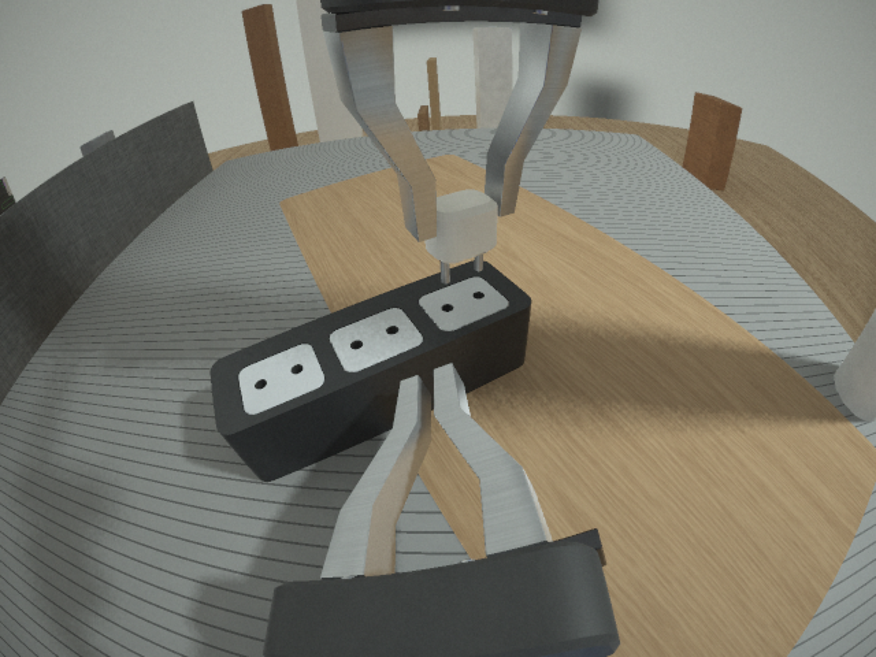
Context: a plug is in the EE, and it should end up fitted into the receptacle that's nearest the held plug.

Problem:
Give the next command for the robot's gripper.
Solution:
It's lined up and straight, so guide it straight in.
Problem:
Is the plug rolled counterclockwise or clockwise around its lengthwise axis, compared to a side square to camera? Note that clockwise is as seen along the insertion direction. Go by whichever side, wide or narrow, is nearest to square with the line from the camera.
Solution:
counterclockwise
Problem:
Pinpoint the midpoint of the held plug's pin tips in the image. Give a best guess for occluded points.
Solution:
(462, 275)
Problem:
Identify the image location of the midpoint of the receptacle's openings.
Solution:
(463, 301)
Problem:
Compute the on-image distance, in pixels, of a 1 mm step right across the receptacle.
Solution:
1.9
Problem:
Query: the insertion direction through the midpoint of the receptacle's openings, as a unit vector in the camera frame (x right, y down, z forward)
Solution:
[0.07, 0.74, 0.67]
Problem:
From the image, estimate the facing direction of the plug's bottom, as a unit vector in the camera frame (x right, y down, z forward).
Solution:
[0.07, 0.74, 0.67]
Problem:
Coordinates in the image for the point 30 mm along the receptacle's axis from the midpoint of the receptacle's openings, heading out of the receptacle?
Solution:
(461, 252)
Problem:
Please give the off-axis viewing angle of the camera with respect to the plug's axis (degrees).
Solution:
55 degrees
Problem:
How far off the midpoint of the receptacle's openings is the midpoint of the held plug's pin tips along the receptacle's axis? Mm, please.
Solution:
16 mm
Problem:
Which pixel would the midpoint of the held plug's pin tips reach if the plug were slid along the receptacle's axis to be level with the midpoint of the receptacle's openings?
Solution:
(463, 301)
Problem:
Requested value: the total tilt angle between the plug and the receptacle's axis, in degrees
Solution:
0 degrees
